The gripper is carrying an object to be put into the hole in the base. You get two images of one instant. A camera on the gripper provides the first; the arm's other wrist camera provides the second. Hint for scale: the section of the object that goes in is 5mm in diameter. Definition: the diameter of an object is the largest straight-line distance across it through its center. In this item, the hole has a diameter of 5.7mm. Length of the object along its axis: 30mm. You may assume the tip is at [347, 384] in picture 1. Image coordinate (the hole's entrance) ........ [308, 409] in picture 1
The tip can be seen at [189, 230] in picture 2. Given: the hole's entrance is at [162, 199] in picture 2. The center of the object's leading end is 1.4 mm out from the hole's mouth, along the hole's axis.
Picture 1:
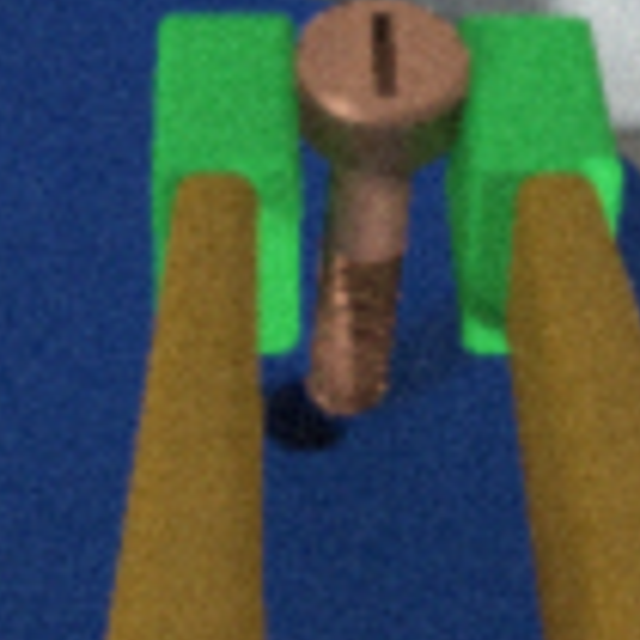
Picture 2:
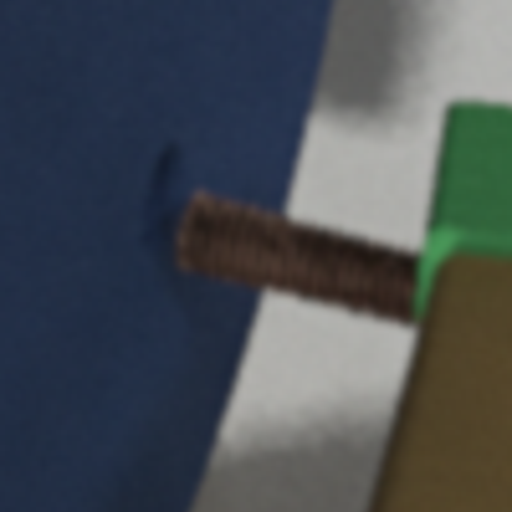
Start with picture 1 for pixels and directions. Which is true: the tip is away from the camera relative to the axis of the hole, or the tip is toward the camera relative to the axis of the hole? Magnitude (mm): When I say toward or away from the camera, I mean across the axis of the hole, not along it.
Away, 1.0 mm

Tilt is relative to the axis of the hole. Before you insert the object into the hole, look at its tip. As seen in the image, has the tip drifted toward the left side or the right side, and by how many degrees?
The left side, 2 degrees

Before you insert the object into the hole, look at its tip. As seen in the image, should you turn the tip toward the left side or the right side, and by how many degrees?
The right side, 2 degrees

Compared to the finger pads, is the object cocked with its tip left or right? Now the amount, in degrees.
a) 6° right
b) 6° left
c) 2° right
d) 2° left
d

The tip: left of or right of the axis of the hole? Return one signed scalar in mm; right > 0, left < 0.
2.3

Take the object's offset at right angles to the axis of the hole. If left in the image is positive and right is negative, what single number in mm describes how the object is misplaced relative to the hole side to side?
-2.3 mm

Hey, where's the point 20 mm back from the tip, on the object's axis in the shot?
[370, 177]

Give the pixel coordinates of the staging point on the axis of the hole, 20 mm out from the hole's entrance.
[316, 203]

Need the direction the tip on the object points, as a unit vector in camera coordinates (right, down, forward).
[-0.03, 0.70, 0.71]

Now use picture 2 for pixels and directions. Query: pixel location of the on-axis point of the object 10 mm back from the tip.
[347, 272]

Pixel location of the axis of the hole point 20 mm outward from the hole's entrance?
[487, 274]

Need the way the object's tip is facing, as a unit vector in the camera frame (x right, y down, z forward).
[-0.97, -0.23, 0.10]

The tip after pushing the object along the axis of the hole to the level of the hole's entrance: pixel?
[167, 225]

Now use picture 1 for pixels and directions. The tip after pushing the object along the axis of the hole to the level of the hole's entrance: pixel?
[346, 397]

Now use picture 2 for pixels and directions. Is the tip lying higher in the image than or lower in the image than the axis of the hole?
Lower
